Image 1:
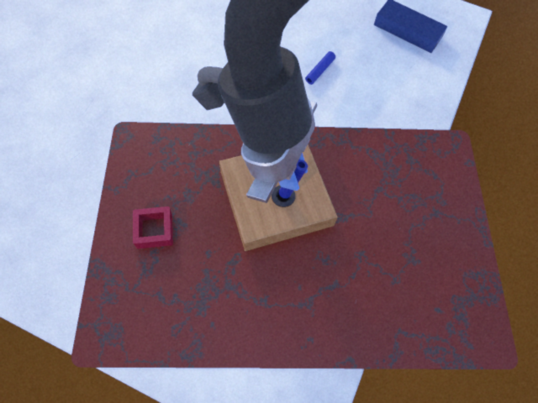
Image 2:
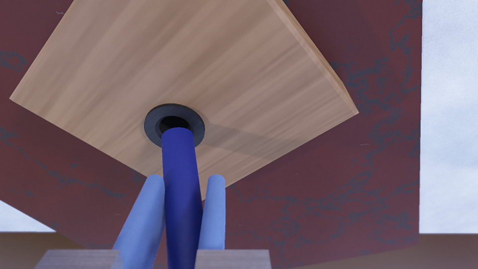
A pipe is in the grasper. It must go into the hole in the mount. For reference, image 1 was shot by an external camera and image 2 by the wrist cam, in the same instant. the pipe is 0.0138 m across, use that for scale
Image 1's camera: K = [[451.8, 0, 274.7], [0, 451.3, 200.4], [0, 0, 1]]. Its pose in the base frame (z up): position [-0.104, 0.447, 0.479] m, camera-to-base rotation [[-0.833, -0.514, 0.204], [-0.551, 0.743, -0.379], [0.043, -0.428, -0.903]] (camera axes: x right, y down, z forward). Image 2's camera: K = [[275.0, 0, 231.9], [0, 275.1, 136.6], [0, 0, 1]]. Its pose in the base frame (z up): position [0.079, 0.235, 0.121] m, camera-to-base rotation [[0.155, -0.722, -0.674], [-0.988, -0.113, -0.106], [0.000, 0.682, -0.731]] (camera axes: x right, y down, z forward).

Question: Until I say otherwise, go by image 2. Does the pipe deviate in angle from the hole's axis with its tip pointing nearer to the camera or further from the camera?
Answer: Nearer

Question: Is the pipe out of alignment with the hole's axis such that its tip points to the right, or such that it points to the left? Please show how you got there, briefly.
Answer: Tip at [177, 137]
50 mm back along its center line: [188, 256]
If it were straight, that would be at [153, 249]
The difference has a component of 36.9 px to the right
At about 3.16 px/mm, that's 36.9 / 3.16 = 11.7 mm
Its rear end leans asin(11.7 / 50) = 14° that way, so its tip points to the left
So: Left

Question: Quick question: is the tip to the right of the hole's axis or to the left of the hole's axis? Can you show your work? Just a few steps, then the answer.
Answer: Tip at [177, 137], hole at [174, 130]
Gap along the axis ≈ 3.8 mm
Pushed straight in, it lands at [178, 131]
Its miss has a component of 4.3 px to the right
Scale that way ≈ 2.28 px/mm
Offset = 4.3 / 2.28 = 1.9 mm
So: Right
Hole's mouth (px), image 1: [283, 195]
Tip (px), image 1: [284, 192]
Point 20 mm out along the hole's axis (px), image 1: [284, 187]
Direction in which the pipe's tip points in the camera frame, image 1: [-0.29, 0.49, 0.82]
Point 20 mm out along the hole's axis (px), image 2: [166, 164]
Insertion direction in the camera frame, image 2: [0.00, -0.68, 0.73]
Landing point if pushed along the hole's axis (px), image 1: [284, 194]

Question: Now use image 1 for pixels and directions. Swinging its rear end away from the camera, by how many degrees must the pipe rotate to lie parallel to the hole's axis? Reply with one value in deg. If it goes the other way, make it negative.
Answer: -7

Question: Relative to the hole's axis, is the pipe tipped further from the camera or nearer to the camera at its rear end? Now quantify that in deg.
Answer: Further, 7 deg

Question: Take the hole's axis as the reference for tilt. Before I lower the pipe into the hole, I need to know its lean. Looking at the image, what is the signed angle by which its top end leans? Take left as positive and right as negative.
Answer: -13°

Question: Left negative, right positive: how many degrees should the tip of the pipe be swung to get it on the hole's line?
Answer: 13°

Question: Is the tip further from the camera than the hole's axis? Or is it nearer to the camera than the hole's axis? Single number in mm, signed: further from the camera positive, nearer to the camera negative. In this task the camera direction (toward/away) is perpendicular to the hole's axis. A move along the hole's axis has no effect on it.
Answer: 1.5
